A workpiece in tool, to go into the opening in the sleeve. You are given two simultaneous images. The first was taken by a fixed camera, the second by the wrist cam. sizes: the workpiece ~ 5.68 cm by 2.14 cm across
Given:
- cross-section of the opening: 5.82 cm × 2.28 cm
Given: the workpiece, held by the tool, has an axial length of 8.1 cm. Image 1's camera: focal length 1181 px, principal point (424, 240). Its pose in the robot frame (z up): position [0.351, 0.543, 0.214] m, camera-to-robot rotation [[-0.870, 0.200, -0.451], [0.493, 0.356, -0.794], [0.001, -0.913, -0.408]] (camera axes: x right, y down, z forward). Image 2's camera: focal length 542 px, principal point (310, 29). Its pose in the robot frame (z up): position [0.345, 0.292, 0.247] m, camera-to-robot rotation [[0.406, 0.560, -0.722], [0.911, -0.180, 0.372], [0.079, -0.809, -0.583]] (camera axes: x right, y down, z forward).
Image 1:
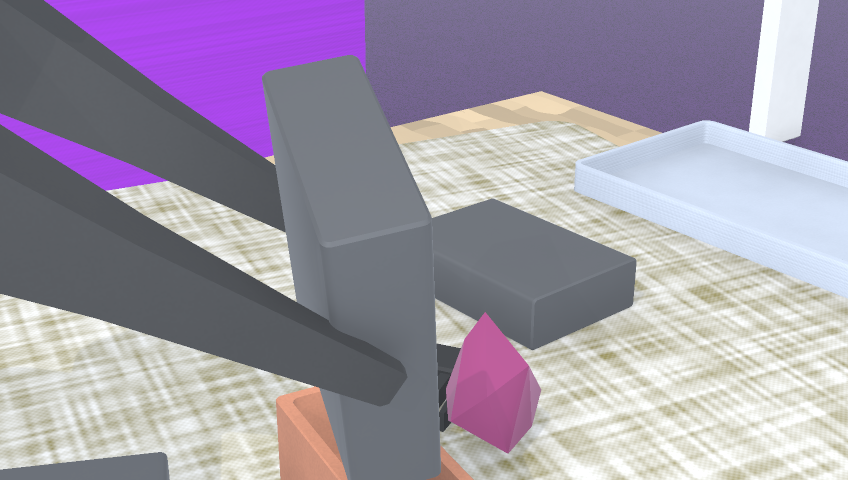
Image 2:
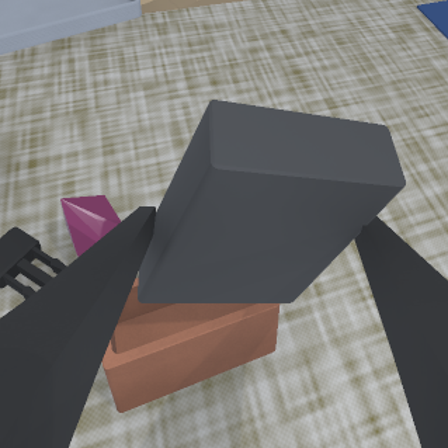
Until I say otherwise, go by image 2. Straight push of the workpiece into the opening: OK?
No. Tilt the workpiece's rear end 18° to the left and 8° further from the camera, pivoting on its bottom. Turn it 12° anticlockwise, as seen from its rear end. Move the workpiece 12 mm to the left and 4 mm further from the camera. Then slide it straight in.
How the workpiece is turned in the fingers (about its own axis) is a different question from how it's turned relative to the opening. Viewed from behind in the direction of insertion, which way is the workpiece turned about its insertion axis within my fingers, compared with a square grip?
Anticlockwise
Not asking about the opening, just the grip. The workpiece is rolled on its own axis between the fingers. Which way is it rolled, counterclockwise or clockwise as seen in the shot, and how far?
Counterclockwise, 7°
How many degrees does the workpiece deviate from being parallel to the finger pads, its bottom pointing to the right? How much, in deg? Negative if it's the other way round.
-19
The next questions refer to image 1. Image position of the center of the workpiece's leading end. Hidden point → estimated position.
(367, 396)
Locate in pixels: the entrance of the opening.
(372, 440)
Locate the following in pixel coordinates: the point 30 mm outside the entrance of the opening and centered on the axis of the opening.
(370, 340)
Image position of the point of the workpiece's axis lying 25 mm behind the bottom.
(360, 328)
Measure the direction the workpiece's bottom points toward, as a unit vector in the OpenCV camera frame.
[0.03, 0.72, 0.69]
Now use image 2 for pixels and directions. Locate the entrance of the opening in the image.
(188, 297)
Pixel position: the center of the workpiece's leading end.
(219, 273)
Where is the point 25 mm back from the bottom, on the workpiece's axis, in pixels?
(242, 240)
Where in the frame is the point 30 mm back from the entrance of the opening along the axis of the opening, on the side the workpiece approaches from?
(184, 253)
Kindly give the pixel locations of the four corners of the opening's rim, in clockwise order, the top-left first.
(105, 296), (251, 248), (269, 299), (112, 356)
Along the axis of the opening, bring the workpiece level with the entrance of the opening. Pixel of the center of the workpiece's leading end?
(220, 303)
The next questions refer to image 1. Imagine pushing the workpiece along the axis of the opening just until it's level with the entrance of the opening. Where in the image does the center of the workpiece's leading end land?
(368, 468)
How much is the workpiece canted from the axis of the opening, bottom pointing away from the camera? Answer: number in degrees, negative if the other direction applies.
20
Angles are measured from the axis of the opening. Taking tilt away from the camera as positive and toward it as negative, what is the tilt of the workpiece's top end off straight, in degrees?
-20°
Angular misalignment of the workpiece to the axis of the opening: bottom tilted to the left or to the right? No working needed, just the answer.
right
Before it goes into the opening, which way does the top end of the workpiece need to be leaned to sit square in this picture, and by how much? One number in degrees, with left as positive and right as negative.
-3°
